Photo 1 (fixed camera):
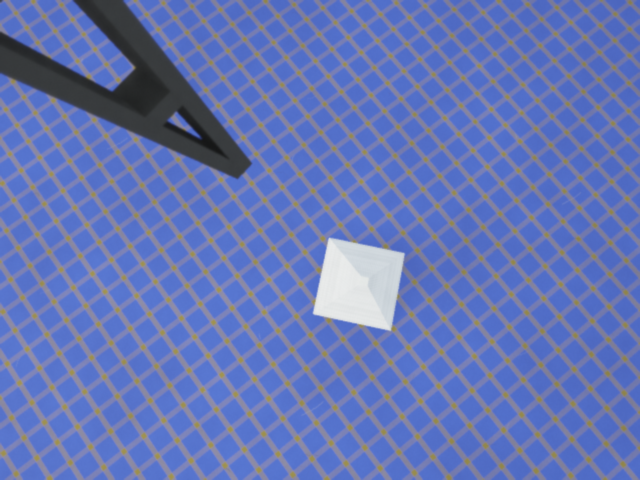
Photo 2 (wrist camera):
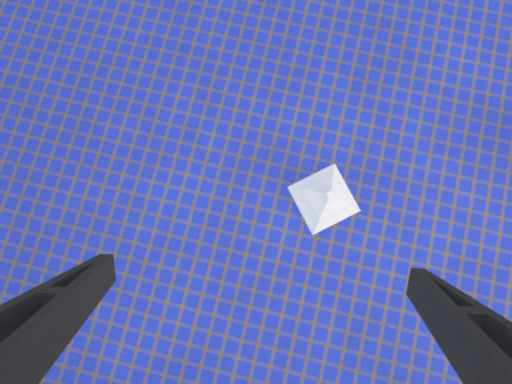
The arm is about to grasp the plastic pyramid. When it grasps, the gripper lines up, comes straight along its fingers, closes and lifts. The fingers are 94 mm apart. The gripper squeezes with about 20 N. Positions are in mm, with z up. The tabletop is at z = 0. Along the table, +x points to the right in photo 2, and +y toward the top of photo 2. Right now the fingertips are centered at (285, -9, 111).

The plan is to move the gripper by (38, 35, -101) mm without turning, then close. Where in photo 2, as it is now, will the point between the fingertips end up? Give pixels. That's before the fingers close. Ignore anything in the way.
(320, 201)

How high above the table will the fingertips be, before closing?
10 mm

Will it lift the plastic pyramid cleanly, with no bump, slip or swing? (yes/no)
no
